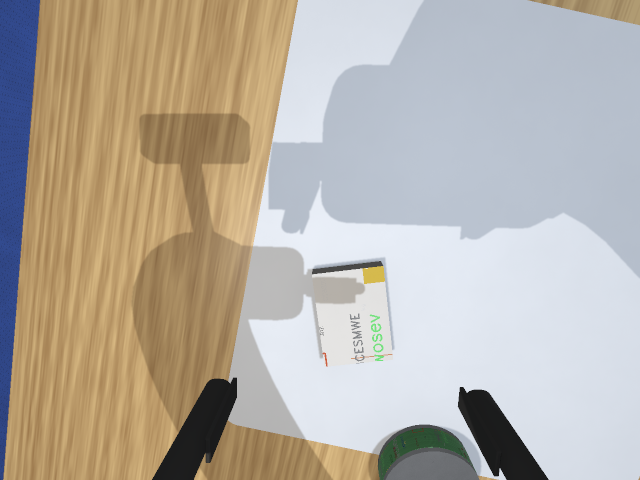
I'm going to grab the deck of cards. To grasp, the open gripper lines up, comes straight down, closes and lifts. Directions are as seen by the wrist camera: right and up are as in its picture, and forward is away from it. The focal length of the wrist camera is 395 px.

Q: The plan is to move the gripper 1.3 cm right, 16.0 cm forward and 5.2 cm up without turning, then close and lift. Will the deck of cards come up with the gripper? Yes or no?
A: No
